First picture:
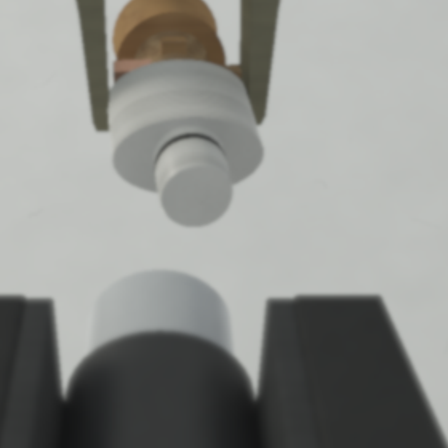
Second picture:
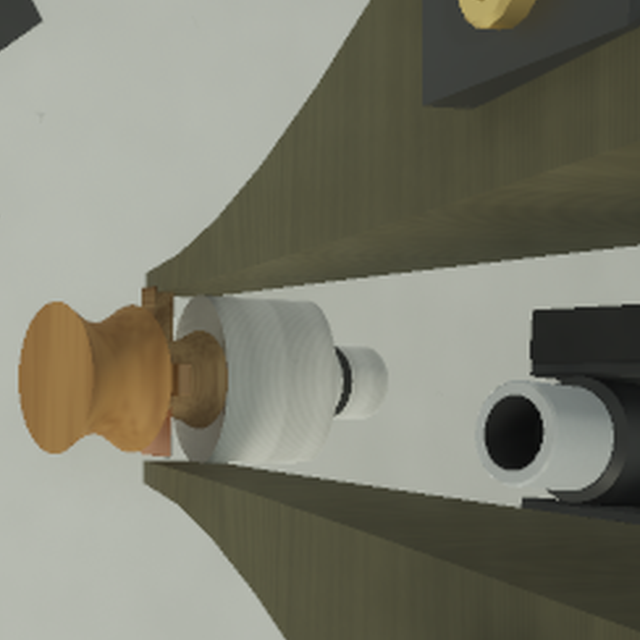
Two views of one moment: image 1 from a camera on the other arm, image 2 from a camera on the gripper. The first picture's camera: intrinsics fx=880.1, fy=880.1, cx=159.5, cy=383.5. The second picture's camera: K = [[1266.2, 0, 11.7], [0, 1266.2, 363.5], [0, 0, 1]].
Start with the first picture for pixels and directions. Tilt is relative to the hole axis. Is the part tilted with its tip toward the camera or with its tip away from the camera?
It's tilted 3° with its tip away from the camera.
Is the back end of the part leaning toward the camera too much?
Yes
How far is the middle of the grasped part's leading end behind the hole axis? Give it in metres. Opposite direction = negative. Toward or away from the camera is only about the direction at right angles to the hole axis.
0.0004
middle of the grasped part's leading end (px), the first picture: (196, 197)
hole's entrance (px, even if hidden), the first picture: (160, 326)
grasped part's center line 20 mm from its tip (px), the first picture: (180, 118)
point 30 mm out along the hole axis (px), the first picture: (160, 179)
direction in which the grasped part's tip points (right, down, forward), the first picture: [0.08, 0.71, -0.70]
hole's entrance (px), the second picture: (513, 432)
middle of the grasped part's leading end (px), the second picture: (363, 381)
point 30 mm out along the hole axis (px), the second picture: (336, 414)
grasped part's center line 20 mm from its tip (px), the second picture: (237, 380)
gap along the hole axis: 0.0259 m
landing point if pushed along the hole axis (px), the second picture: (514, 399)
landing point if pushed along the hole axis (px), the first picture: (204, 327)
